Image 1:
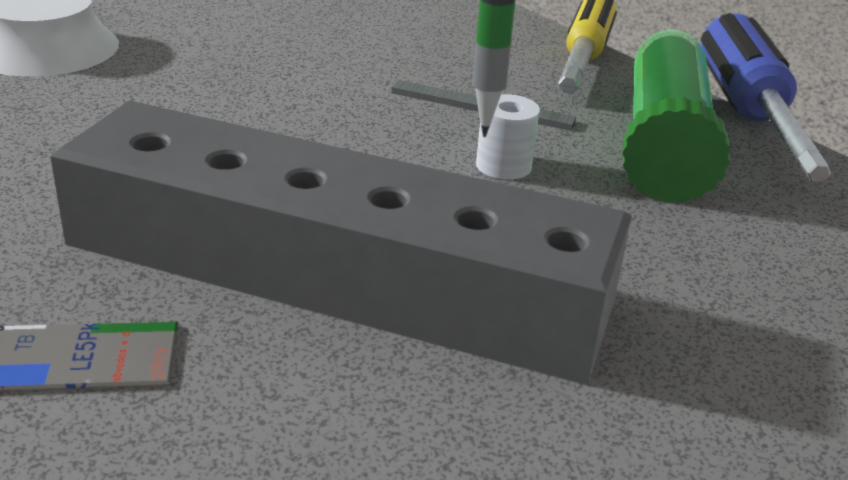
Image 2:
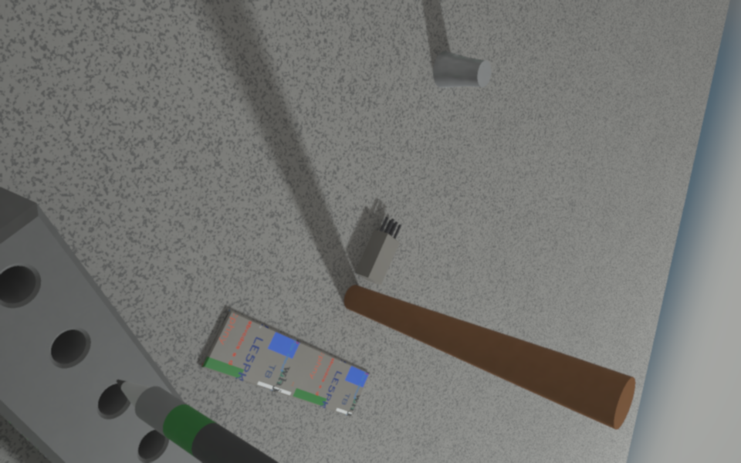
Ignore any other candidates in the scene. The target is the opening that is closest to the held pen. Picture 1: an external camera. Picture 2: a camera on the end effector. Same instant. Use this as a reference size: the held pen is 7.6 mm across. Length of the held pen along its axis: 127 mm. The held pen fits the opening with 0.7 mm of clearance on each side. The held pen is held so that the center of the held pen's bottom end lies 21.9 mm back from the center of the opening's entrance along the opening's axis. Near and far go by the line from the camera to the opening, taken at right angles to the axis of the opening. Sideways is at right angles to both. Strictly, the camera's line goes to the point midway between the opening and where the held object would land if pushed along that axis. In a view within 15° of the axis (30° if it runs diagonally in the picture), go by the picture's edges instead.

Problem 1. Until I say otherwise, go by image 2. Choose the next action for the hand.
It's lined up and straight, so slide it straight in.
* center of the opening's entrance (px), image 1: (475, 217)
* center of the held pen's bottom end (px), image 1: (484, 136)
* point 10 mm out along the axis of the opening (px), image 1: (479, 182)
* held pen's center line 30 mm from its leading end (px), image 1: (496, 11)
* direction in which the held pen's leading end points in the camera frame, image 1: [-0.05, 0.83, 0.55]
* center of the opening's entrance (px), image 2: (70, 347)
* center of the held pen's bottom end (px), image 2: (117, 380)
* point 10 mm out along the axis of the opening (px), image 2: (91, 362)
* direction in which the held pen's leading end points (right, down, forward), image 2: [-0.77, -0.24, 0.59]
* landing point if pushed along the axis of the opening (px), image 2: (69, 348)
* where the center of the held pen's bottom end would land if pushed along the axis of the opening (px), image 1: (476, 217)
